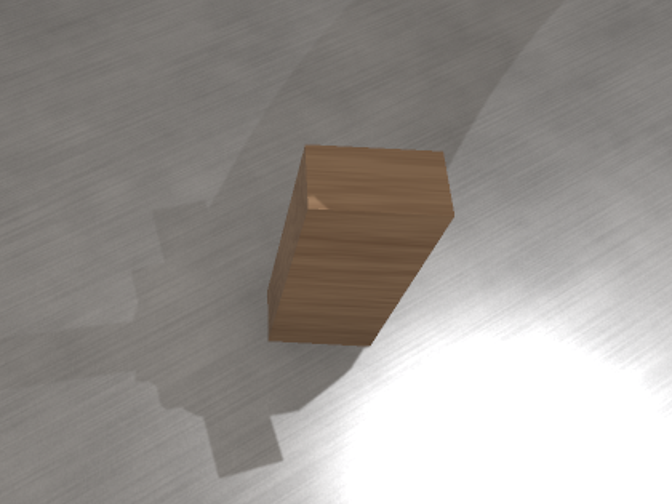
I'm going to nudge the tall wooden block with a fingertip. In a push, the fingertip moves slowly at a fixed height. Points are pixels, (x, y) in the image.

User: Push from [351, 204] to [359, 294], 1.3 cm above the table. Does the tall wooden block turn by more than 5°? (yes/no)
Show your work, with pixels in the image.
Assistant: In the image, it goes mostly down.
The center of mass is at [342, 260]. Projected to the push's height, it's at [325, 300].
The push's line passes right of the center of mass.
Pushing down, right of the center of mass, turns it clockwise.
Answer: yes
